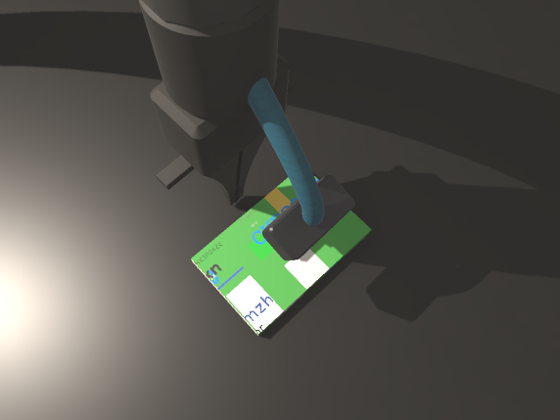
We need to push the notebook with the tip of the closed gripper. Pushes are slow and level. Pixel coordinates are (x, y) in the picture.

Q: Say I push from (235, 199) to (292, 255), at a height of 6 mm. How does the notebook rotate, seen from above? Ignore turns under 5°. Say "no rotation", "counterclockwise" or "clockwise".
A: no rotation
